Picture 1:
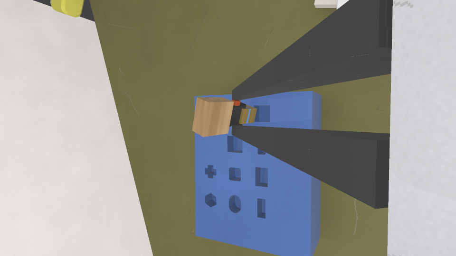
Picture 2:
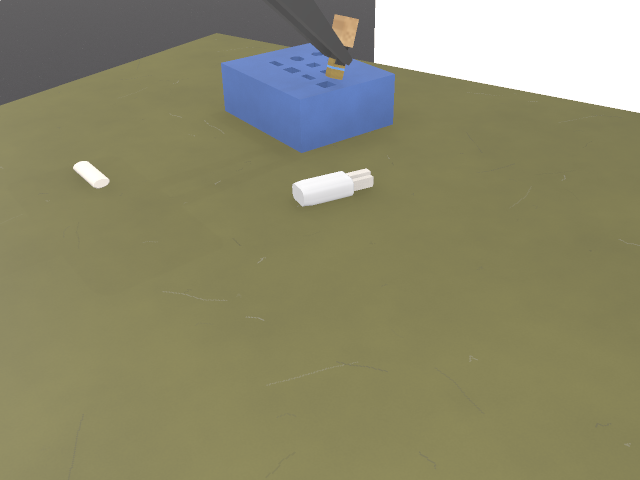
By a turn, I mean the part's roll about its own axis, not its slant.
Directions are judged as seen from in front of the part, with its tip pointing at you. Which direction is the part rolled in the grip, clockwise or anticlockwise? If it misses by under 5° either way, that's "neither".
anticlockwise
